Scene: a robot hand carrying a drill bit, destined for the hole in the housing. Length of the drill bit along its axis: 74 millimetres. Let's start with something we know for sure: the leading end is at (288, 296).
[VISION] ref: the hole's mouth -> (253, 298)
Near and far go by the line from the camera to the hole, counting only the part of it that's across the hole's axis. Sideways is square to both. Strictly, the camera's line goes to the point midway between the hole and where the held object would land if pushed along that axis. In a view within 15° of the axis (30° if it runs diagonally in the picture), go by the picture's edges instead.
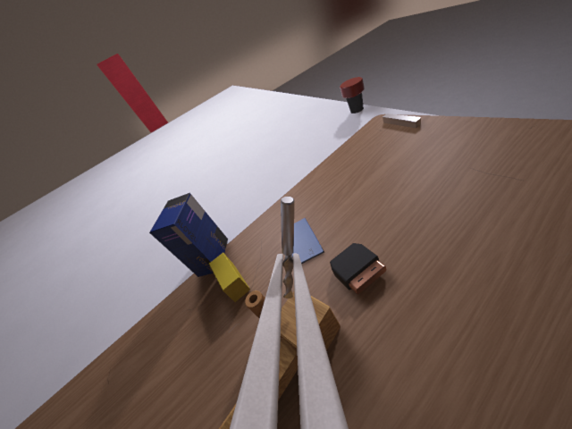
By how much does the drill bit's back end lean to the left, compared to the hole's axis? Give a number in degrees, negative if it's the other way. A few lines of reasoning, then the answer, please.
Leading end at (288, 296)
50 mm back along its center line: (287, 239)
If it were straight, that would be at (250, 247)
The difference has a component of 31.9 px to the right
At about 2.0 px/mm, that's 31.9 / 2.0 = 16.0 mm
Its back end leans asin(16.0 / 50) = 19° that way, so its leading end points to the left
=> -19
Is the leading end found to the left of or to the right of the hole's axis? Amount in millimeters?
Right, 17.5 mm
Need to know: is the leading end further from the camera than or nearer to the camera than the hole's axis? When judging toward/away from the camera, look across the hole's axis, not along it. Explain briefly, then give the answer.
Leading end at (288, 296), hole at (253, 298)
Gap along the axis ≈ 2.4 mm
Pushed straight in, it lands at (289, 298)
Its miss has a component of 24.9 px nearer to the camera
Scale that way ≈ 1.22 px/mm
Offset = 24.9 / 1.22 = 20.4 mm
=> Nearer
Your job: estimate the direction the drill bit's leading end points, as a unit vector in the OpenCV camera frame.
[0.01, 0.78, 0.63]
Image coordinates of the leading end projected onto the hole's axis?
(251, 296)
